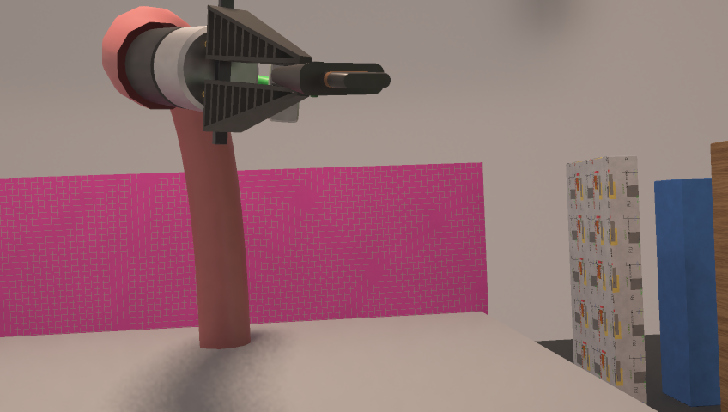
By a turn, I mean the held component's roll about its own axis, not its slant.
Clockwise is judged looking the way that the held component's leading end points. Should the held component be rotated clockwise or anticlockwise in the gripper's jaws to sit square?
anticlockwise
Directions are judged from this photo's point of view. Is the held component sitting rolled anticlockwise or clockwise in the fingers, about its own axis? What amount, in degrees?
4.7° anticlockwise
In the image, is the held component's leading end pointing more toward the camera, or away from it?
toward
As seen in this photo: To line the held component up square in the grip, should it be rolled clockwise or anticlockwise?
clockwise
